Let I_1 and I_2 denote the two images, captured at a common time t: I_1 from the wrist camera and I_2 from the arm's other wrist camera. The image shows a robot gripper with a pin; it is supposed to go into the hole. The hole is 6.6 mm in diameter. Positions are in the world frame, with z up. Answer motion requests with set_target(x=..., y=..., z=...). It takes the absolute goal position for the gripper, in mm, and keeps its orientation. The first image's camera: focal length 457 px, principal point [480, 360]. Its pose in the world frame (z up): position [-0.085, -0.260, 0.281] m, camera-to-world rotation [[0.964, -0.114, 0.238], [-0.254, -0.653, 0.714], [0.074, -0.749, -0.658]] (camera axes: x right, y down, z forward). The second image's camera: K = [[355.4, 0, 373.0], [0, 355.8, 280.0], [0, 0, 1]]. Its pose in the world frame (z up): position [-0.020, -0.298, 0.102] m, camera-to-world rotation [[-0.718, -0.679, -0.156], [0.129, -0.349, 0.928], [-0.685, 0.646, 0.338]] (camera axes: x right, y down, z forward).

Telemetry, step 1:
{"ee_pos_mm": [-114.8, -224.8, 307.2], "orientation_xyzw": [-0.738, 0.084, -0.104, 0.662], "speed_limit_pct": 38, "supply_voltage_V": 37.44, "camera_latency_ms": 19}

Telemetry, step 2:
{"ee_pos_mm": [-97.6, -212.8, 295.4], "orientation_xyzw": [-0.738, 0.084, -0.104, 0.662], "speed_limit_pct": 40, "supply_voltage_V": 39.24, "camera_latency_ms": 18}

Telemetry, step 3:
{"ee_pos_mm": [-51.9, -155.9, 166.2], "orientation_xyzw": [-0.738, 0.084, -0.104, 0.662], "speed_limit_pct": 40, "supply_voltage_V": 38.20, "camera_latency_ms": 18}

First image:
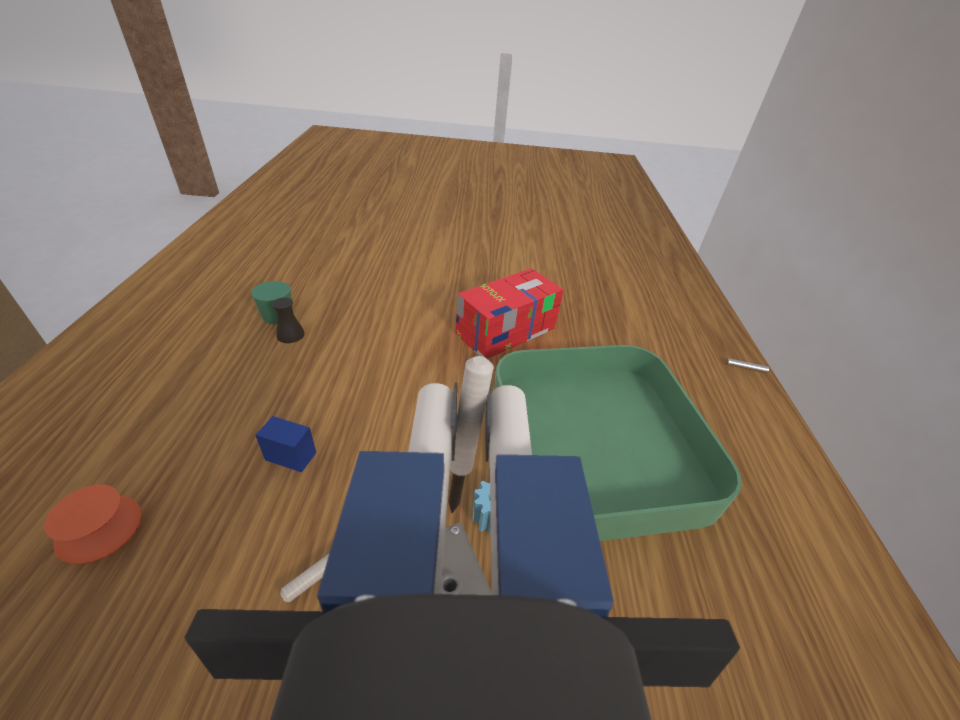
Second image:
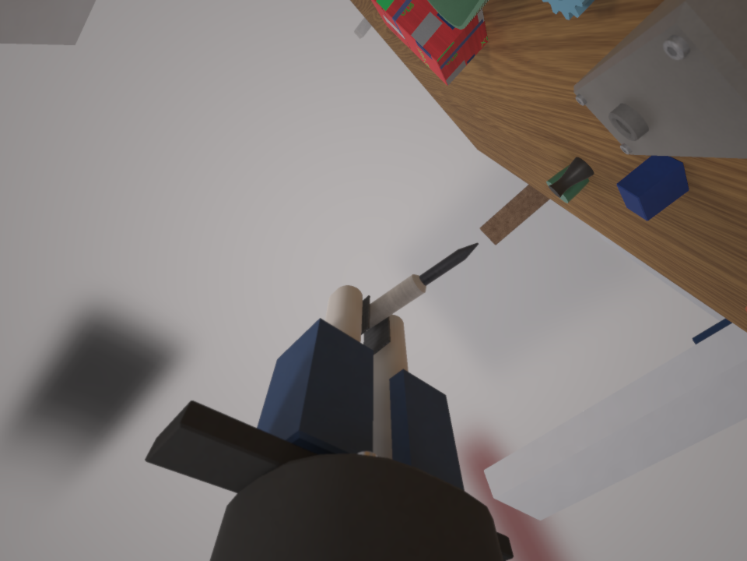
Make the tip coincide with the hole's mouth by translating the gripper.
set_target(x=-52.4, y=-162.0, z=111.9)
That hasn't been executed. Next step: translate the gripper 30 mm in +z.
set_target(x=-51.9, y=-155.9, z=196.2)
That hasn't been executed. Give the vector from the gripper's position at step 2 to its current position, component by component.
[45.7, 56.9, -129.2]
